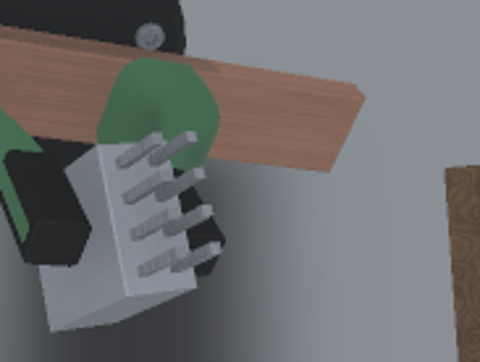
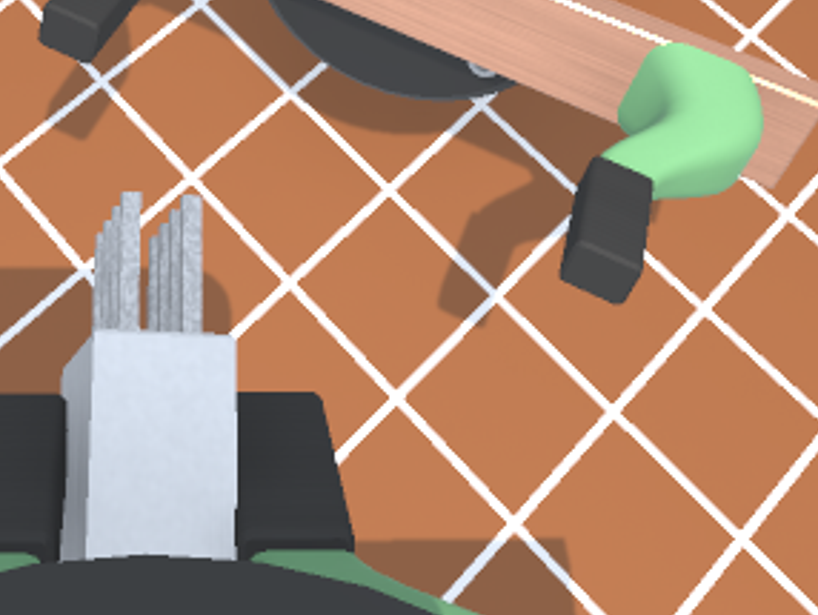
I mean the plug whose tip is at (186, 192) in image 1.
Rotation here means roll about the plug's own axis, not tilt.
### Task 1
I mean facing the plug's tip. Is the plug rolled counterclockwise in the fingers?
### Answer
yes
